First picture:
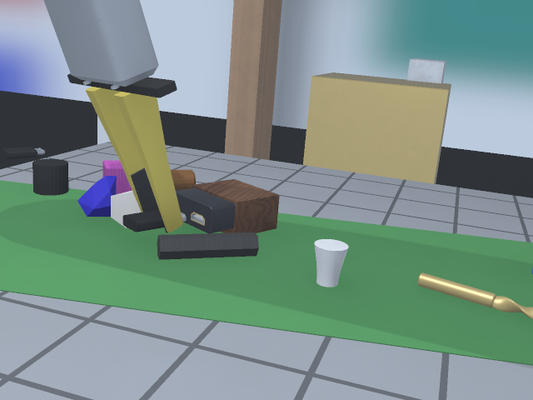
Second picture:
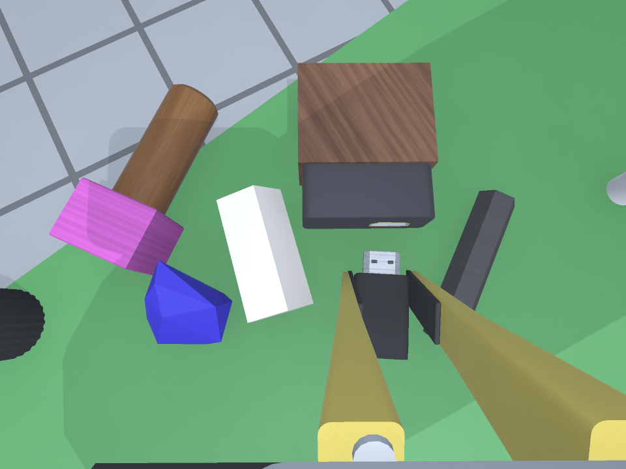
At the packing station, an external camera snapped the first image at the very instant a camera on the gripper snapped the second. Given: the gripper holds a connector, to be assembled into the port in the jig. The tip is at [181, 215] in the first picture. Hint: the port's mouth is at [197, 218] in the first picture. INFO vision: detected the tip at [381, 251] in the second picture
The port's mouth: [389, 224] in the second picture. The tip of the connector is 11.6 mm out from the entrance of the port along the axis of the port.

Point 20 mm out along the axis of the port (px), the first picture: [174, 222]
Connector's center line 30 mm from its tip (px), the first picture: [142, 221]
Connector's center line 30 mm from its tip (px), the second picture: [380, 330]
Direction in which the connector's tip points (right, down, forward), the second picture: [0.06, -0.98, 0.19]
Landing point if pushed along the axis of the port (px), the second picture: [380, 222]
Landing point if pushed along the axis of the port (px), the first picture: [194, 212]
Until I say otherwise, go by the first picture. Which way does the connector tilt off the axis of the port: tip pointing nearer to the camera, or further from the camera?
Nearer
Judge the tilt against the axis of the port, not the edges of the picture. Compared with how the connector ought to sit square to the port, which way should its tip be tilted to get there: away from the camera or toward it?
Away from the camera
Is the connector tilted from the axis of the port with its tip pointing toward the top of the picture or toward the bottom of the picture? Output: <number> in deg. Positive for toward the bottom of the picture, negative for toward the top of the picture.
1
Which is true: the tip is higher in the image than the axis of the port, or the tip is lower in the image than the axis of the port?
Higher
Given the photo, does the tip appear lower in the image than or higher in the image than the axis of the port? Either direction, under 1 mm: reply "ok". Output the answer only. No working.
Higher
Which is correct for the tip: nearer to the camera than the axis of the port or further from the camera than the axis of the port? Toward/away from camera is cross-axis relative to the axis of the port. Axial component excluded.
Further
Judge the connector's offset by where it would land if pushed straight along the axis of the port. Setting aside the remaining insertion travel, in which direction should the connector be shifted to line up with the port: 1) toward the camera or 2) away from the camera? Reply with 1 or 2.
1
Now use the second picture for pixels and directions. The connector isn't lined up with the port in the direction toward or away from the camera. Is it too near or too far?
Too near
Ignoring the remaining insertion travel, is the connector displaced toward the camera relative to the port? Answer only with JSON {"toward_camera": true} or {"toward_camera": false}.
{"toward_camera": true}
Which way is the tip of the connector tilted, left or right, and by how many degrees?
Right, 4 degrees
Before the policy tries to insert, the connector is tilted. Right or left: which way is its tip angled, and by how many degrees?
Right, 4 degrees
